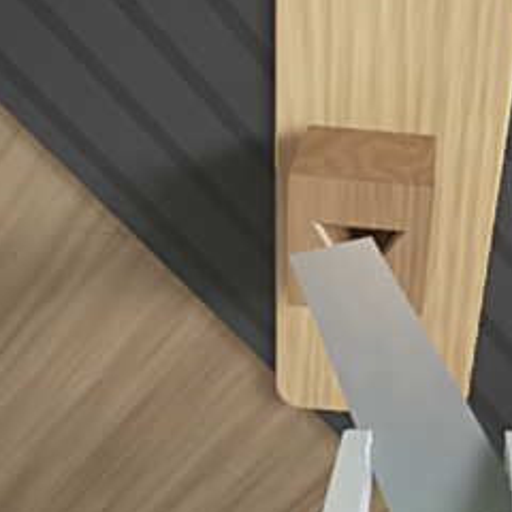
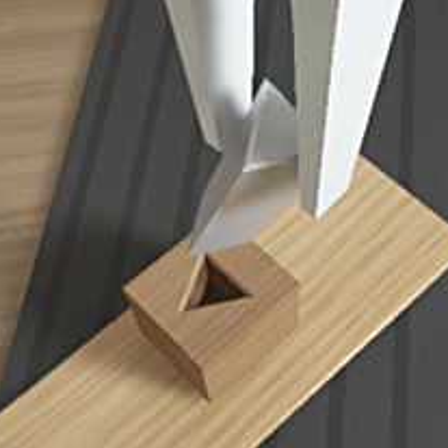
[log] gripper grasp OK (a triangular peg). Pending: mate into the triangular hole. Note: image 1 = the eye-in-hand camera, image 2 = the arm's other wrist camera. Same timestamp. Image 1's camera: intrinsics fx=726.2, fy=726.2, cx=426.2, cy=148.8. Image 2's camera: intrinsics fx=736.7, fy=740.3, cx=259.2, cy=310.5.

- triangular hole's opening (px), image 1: (358, 249)
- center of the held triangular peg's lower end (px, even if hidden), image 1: (331, 263)
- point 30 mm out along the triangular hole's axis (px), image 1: (341, 337)
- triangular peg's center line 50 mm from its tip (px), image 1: (422, 458)
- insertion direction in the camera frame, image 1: [0.02, -0.43, 0.90]
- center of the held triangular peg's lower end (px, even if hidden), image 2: (212, 231)
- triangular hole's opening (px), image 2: (211, 285)
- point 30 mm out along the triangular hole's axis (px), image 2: (200, 222)
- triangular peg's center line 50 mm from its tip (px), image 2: (259, 165)
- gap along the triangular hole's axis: 15.0 mm
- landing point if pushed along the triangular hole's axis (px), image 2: (217, 261)
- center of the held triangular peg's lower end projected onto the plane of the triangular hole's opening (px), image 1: (340, 225)

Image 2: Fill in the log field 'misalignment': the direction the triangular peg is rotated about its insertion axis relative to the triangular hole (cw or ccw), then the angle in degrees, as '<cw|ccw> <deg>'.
ccw 5.2

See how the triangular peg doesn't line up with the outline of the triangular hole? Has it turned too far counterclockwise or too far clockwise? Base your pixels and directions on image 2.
counterclockwise

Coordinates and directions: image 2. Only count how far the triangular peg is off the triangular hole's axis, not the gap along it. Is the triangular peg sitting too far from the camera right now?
Yes

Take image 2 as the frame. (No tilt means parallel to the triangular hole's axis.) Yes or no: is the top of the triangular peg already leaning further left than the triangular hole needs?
no

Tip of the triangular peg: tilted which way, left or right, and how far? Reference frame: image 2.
11.8° to the left

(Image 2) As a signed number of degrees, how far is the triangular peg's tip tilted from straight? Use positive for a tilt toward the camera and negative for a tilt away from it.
-20.4°

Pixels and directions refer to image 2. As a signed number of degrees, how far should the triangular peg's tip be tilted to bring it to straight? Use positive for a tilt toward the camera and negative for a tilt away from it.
+20.4°

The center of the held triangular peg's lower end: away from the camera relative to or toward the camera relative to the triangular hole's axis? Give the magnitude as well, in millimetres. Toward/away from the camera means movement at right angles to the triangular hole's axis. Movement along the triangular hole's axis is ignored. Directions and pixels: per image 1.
toward, 5.3 mm

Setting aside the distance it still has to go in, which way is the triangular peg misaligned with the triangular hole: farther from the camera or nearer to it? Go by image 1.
Nearer
